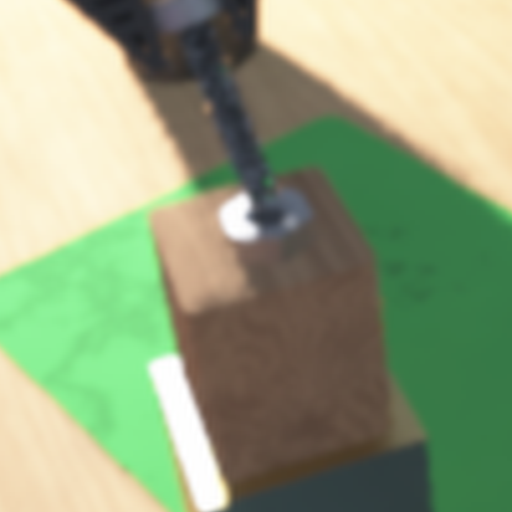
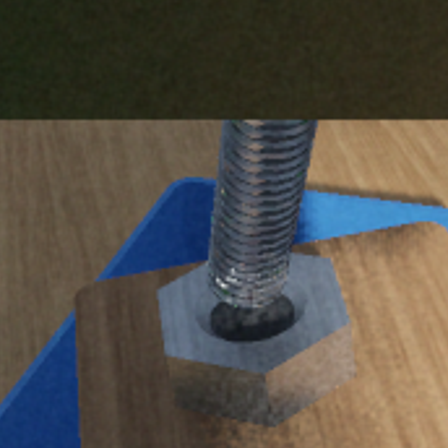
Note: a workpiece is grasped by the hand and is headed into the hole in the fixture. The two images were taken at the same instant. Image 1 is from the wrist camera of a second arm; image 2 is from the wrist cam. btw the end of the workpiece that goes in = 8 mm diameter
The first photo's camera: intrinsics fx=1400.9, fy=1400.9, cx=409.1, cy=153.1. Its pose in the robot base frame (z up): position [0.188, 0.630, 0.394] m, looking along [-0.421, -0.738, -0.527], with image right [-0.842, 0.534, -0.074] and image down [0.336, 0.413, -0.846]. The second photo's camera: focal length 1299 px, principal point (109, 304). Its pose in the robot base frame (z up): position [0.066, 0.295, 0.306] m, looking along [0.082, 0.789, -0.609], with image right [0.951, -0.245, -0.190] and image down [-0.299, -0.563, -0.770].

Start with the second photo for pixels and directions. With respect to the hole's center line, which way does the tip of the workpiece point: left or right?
Left

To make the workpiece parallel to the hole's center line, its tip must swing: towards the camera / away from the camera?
Towards
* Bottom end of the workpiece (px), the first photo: (265, 201)
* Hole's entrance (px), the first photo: (266, 213)
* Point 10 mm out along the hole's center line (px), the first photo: (260, 174)
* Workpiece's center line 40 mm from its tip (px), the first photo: (195, 30)
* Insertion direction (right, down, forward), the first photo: [0.07, 0.85, 0.53]
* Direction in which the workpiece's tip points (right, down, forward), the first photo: [0.34, 0.90, 0.28]
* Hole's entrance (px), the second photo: (250, 305)
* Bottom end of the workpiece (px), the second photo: (245, 277)
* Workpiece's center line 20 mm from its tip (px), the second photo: (266, 144)
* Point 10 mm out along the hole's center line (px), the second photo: (237, 224)
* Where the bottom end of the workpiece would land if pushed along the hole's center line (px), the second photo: (250, 303)
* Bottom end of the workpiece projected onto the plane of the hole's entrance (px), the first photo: (266, 213)

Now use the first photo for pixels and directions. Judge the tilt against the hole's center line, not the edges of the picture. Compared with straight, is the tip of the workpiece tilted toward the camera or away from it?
The tip is tilted 17° toward the camera.

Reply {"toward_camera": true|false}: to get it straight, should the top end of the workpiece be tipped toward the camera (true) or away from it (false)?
{"toward_camera": true}
